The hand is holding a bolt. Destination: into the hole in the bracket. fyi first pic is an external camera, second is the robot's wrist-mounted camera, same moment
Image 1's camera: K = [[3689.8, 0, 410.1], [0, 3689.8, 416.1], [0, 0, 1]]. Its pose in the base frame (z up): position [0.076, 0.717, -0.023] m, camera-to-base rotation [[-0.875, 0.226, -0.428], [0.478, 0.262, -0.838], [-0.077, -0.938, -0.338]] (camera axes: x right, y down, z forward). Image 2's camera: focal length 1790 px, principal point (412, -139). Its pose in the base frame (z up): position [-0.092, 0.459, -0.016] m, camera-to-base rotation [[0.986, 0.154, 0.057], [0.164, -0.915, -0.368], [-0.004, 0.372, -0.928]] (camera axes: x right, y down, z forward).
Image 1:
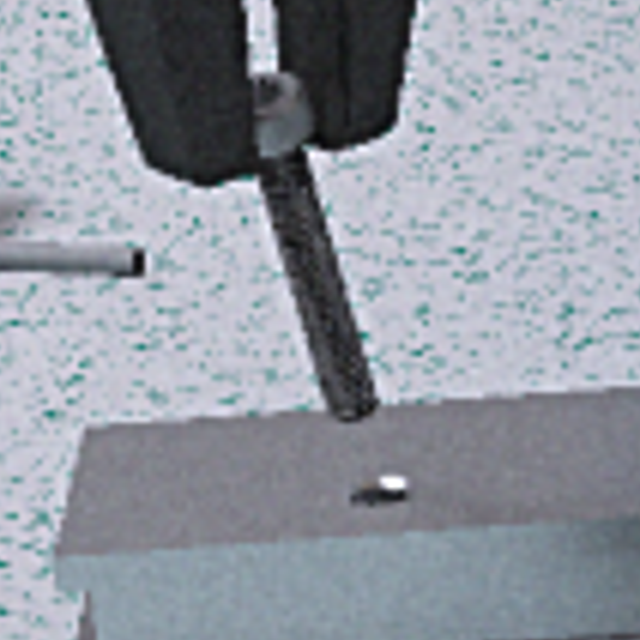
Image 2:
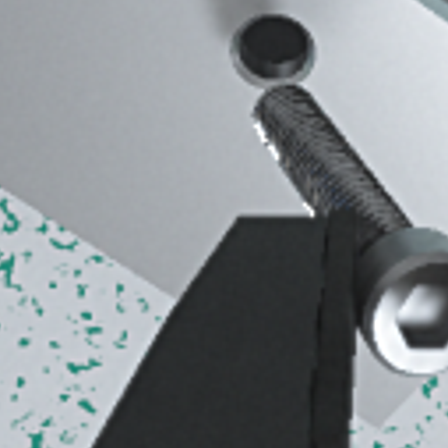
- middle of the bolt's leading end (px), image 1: (354, 409)
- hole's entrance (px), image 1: (378, 491)
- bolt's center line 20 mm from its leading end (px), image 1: (311, 265)
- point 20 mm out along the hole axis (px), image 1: (363, 319)
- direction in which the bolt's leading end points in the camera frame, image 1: [0.22, 0.76, 0.61]
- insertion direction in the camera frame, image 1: [0.08, 0.94, 0.34]
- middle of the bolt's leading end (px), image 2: (283, 112)
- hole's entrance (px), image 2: (273, 52)
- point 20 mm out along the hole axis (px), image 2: (255, 163)
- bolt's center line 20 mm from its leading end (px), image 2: (343, 195)
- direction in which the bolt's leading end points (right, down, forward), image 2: [-0.31, -0.20, 0.93]
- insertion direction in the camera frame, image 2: [0.00, -0.37, 0.93]
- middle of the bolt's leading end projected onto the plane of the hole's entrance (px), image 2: (291, 59)
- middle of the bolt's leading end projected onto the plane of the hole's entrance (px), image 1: (361, 494)

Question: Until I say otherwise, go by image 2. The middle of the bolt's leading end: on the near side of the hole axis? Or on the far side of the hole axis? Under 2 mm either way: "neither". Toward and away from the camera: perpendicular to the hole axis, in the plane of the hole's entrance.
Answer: neither

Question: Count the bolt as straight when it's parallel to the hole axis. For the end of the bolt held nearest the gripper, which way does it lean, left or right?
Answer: right

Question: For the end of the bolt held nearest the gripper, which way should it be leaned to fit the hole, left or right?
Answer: left

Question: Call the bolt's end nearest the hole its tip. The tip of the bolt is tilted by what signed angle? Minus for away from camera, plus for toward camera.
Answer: -12.3°

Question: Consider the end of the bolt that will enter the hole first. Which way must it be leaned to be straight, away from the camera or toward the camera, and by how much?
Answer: Toward the camera, 12.3°

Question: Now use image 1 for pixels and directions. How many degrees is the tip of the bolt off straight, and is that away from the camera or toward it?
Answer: 18.2°, away from the camera

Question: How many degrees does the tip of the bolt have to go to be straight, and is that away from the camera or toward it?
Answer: 18.2°, toward the camera

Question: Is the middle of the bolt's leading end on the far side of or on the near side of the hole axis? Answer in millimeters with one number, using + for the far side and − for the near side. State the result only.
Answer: 0

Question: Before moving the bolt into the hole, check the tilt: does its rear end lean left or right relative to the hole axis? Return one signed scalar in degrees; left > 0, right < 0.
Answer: 9.2
